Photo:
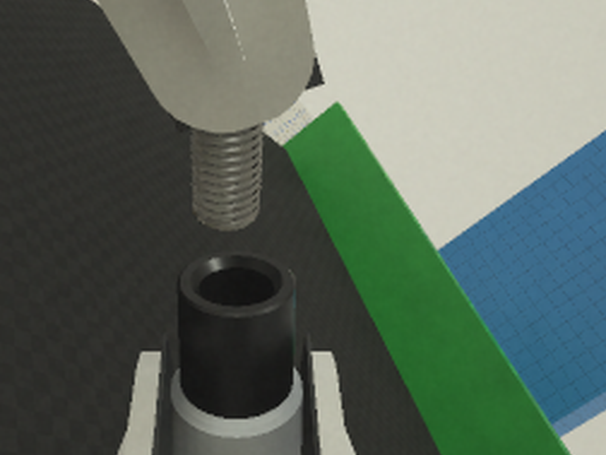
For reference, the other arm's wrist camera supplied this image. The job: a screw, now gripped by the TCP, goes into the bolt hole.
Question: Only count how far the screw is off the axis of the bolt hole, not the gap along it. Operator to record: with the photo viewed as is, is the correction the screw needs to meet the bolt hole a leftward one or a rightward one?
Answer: Rightward
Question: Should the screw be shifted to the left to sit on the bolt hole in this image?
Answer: No
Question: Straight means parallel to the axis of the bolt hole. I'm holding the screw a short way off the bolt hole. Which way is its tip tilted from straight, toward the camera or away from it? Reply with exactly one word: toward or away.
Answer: away
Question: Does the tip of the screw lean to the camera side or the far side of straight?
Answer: It leans to the far side, by 15.7°.
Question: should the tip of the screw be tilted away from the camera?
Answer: no
